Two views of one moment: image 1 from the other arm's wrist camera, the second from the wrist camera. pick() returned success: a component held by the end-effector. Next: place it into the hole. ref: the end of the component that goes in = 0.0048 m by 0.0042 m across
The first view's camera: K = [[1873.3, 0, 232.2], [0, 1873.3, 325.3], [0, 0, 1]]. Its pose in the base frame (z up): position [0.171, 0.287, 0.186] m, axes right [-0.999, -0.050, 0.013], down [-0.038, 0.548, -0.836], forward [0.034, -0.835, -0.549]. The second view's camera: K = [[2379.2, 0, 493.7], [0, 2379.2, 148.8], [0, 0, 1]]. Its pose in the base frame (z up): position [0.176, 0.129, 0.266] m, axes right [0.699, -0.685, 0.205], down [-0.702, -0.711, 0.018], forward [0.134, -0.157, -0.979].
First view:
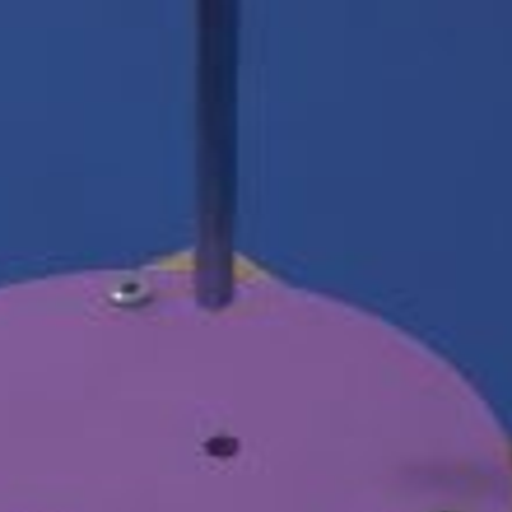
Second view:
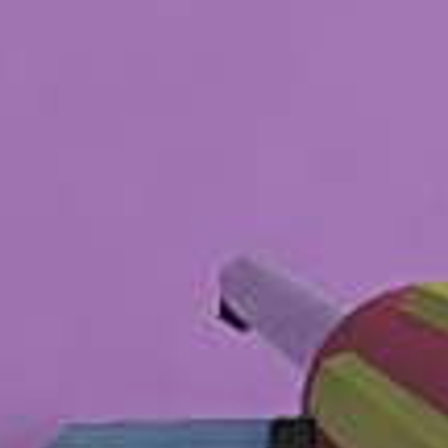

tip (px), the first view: (214, 302)
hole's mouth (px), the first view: (223, 446)
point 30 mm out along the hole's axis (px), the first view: (226, 240)
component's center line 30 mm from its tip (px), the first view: (216, 65)
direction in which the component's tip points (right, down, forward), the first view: [-0.01, 0.84, 0.55]
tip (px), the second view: (244, 282)
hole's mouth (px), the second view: (243, 306)
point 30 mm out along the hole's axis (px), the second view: (281, 336)
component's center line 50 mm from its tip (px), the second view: (327, 341)
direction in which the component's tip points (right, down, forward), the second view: [-0.21, -0.02, 0.98]
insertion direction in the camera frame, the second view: [-0.21, -0.02, 0.98]
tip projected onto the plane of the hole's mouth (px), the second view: (217, 263)
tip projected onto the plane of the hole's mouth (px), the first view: (212, 468)
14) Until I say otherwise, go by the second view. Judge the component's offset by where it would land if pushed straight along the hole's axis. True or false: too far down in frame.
False
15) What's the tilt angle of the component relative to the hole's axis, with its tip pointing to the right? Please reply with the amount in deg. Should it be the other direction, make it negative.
0
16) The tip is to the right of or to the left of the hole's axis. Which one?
left
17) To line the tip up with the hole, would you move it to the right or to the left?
right
